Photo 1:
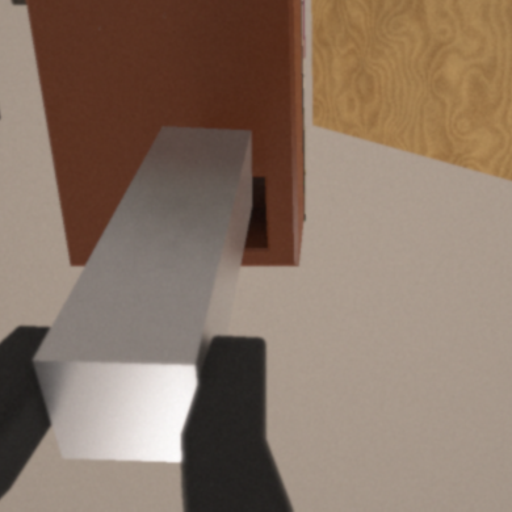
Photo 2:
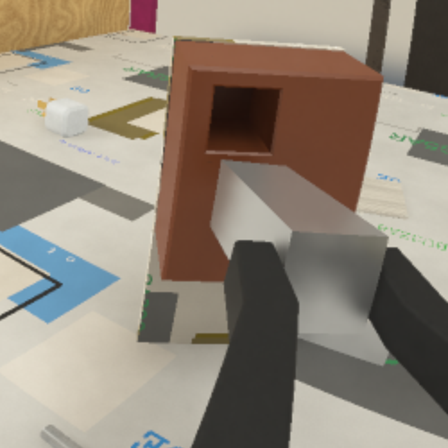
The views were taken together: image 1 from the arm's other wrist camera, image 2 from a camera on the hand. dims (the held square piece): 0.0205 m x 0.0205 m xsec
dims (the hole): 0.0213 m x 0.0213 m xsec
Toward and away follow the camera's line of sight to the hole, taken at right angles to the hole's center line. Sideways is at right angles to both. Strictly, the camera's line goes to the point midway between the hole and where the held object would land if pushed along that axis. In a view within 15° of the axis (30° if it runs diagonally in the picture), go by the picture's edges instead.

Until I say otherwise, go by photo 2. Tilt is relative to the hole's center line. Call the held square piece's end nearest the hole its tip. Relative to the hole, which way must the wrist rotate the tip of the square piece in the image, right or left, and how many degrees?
Right, 6 degrees
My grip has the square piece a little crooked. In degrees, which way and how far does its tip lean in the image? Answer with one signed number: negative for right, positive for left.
6°
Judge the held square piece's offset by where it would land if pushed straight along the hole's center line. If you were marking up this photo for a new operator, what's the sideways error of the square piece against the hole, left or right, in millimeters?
Left, 9.7 mm
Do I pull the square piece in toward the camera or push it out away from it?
Pull it in toward the camera, 15.6 mm.
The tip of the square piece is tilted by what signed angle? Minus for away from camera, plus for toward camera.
-11°
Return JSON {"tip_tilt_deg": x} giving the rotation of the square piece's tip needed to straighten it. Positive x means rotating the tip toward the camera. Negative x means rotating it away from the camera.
{"tip_tilt_deg": 11}
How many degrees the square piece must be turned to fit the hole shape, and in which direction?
3° counterclockwise
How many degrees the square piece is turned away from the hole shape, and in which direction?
3° clockwise
